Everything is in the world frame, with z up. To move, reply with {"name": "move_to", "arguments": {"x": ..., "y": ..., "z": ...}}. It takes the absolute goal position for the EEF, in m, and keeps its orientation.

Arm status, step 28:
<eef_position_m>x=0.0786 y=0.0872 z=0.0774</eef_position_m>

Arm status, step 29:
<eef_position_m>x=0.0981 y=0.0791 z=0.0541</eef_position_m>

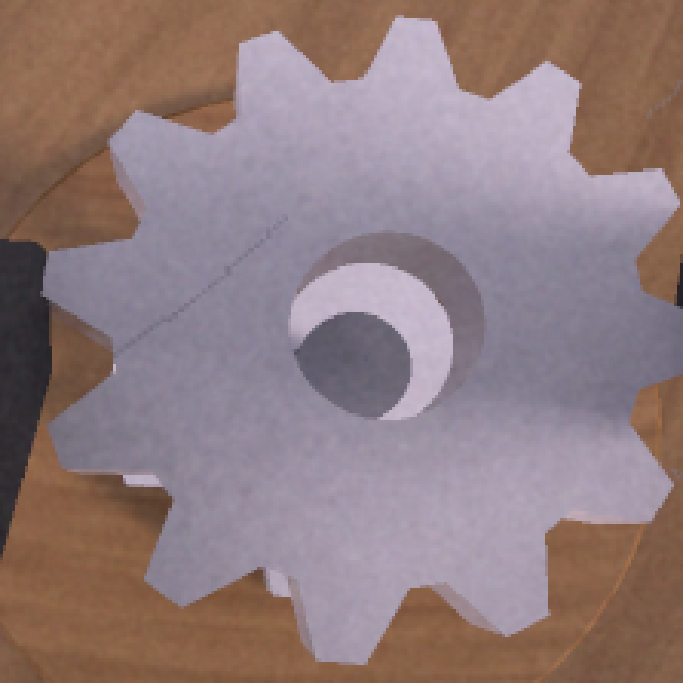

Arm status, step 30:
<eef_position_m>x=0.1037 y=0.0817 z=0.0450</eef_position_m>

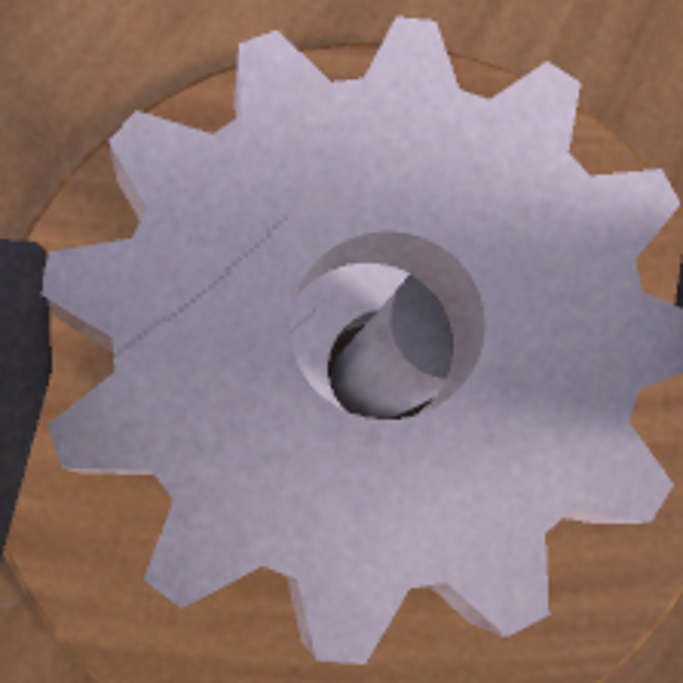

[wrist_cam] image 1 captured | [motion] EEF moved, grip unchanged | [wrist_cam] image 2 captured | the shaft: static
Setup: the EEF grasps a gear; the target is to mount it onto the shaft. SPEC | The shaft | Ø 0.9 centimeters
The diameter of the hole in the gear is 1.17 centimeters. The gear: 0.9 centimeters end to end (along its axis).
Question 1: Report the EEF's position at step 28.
x=0.0786 y=0.0872 z=0.0774

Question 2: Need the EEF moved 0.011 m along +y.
{"name": "move_to", "arguments": {"x": 0.1037, "y": 0.0927, "z": 0.0450}}
